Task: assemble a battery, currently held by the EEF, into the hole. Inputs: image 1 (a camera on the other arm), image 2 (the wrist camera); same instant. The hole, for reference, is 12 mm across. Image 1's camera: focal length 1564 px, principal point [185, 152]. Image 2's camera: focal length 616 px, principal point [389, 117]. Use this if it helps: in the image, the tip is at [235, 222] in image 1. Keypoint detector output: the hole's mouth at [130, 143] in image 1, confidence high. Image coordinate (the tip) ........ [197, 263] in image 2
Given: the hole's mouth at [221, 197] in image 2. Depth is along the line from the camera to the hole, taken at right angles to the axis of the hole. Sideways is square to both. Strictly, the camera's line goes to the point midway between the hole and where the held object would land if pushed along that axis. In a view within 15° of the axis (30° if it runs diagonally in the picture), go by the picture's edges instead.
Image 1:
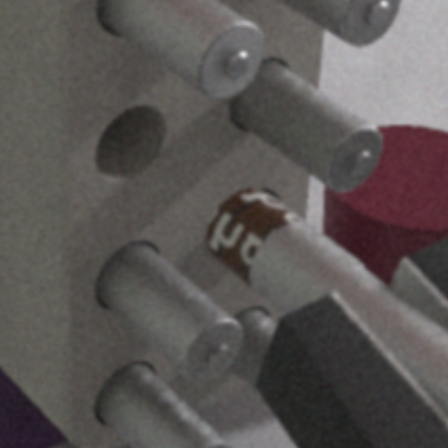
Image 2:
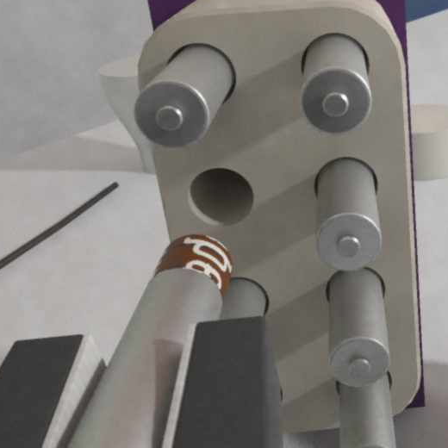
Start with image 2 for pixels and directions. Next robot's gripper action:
It's lined up and straight, so slide it straight in.
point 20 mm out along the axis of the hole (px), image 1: [219, 214]
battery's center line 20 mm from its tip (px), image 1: [338, 303]
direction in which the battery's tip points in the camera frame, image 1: [-0.60, -0.46, 0.65]
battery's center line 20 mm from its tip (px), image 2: [162, 354]
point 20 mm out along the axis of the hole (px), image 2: [198, 255]
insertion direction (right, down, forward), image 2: [-0.08, -0.33, 0.94]
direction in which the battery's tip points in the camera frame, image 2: [-0.08, -0.33, 0.94]
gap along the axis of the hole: 23 mm
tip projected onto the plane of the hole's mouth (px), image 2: [223, 196]
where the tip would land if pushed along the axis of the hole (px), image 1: [133, 141]
